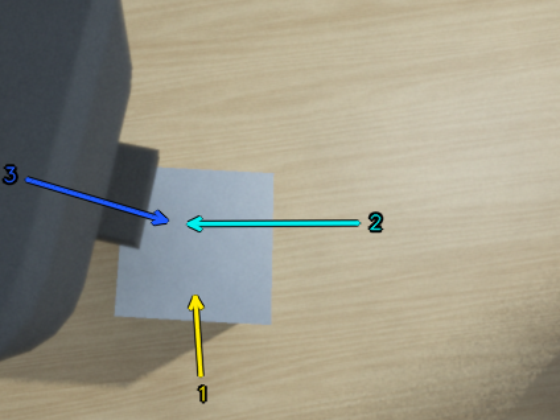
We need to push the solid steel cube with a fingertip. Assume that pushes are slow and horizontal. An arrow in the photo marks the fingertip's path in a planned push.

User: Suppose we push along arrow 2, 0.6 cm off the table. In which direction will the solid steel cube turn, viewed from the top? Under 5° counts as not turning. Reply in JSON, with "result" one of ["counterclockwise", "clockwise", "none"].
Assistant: {"result": "counterclockwise"}
